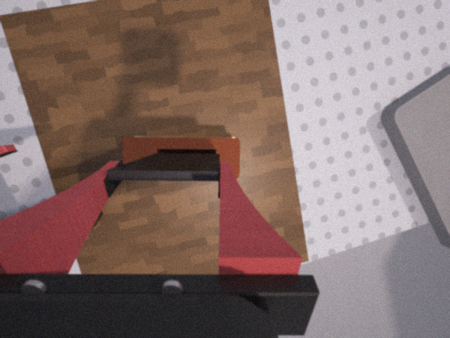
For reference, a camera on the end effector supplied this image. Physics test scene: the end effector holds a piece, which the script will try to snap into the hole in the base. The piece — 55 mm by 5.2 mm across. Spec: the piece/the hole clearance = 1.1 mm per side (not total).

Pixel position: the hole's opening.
x=186, y=152
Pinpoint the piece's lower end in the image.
x=187, y=156
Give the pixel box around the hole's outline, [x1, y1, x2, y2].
[156, 148, 216, 156]
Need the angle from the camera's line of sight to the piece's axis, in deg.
11 degrees
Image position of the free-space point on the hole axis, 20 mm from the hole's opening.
x=185, y=154
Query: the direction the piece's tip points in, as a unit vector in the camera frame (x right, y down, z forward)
[-0.01, -0.17, 0.99]
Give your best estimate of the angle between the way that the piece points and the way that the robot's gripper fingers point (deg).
20 degrees
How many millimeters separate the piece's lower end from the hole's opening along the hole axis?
Unclear from nearly end-on: roughly 15 to 38 mm. A look from the side would settle it.
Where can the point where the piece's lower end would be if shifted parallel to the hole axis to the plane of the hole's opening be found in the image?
x=189, y=154
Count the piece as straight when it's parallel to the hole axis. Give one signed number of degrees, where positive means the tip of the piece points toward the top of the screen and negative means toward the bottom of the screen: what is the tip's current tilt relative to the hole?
2
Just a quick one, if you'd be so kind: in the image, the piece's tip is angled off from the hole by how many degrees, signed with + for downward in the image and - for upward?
-2°
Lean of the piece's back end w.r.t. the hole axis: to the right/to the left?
Left
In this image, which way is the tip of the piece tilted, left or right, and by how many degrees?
Right, 5 degrees
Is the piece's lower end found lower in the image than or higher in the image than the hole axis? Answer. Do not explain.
Lower
